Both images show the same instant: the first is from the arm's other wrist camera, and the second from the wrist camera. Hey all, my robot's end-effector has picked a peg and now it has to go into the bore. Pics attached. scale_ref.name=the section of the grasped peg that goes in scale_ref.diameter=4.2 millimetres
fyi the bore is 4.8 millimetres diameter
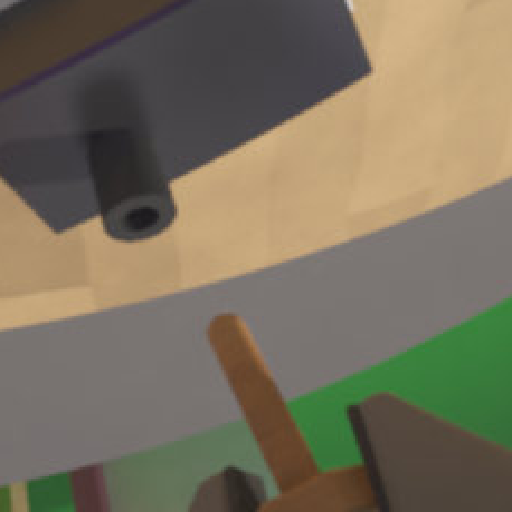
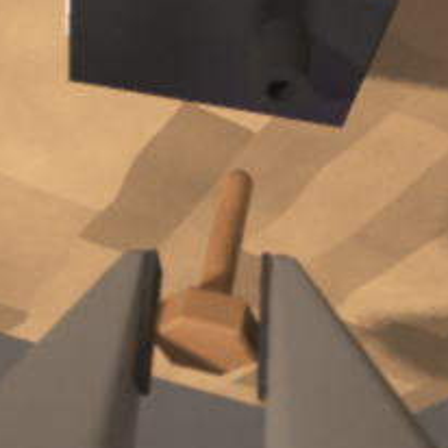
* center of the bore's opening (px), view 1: (140, 219)
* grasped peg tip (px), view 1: (219, 317)
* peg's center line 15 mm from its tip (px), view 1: (274, 429)
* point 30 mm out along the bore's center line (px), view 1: (200, 436)
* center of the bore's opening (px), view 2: (281, 91)
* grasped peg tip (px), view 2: (240, 173)
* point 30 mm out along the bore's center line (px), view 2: (277, 253)
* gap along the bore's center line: 17.5 mm
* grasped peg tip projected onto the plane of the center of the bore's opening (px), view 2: (246, 85)
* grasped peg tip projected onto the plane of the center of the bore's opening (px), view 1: (180, 199)
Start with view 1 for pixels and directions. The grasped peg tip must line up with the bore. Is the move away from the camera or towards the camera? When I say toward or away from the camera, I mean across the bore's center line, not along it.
away
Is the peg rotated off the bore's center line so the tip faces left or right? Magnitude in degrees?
7 degrees left
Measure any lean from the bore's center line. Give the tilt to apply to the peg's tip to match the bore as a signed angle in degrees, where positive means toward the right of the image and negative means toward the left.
+7°
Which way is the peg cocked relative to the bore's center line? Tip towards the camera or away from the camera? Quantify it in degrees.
1 degree away
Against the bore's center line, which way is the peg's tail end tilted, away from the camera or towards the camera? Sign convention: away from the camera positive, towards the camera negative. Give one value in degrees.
-1
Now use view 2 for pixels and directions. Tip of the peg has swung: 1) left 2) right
2
